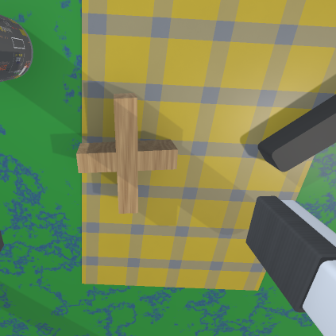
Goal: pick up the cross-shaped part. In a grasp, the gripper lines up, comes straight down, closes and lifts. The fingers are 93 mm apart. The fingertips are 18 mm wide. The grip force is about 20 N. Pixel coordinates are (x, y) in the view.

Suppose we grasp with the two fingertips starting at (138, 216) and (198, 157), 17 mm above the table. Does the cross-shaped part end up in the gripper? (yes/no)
no
